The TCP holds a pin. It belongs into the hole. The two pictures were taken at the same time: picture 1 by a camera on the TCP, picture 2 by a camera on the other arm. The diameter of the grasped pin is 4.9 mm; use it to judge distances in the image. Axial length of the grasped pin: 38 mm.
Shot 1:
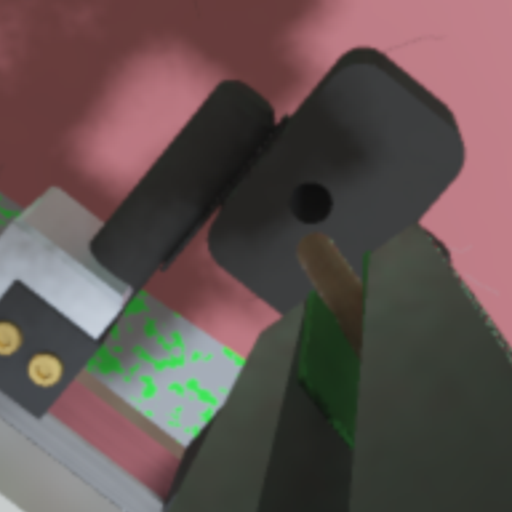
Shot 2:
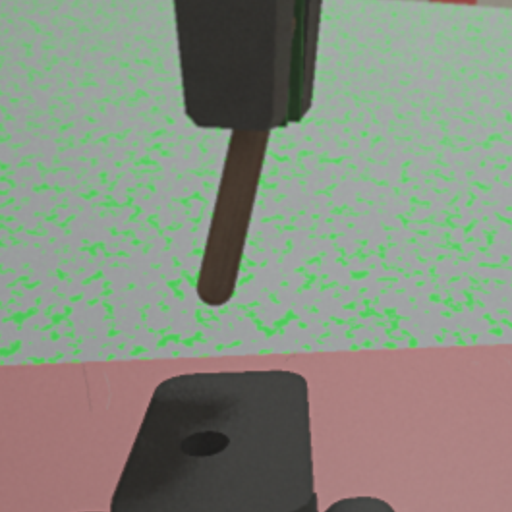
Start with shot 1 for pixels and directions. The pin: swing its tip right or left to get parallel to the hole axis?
right
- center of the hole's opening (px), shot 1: (311, 203)
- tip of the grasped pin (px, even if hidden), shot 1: (311, 245)
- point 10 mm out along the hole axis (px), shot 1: (306, 222)
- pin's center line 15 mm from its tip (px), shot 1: (339, 286)
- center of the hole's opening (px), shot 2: (204, 443)
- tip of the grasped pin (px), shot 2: (211, 305)
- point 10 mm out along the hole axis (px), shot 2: (202, 371)
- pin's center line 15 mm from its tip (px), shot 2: (237, 190)
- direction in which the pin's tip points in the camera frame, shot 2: [-0.22, 0.98, 0.00]
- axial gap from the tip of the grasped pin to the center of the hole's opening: 18.8 mm
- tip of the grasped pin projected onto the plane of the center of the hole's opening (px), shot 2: (215, 441)
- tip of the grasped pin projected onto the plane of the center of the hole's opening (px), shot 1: (320, 207)
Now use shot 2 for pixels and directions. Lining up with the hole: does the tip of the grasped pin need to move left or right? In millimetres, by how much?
1.4 mm left
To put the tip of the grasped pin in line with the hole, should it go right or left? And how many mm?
1.4 mm left
